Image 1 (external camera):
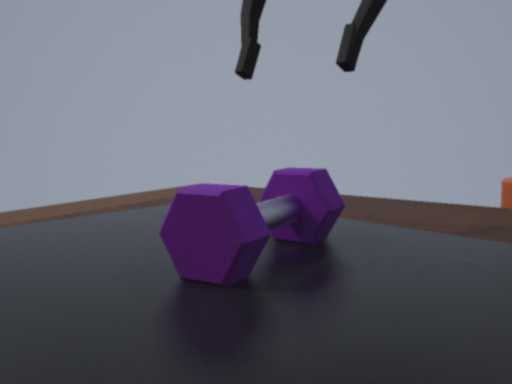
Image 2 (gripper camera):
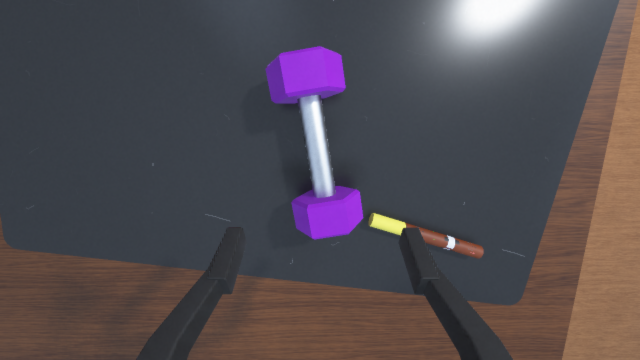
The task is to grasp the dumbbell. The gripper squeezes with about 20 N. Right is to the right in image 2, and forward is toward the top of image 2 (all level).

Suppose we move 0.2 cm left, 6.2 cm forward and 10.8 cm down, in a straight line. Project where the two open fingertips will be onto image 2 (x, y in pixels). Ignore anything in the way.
(271, 130) and (367, 131)

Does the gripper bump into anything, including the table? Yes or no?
No

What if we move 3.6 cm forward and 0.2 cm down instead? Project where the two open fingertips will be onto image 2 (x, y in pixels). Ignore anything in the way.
(242, 177) and (402, 177)

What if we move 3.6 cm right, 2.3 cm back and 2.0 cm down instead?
(305, 254) and (440, 254)
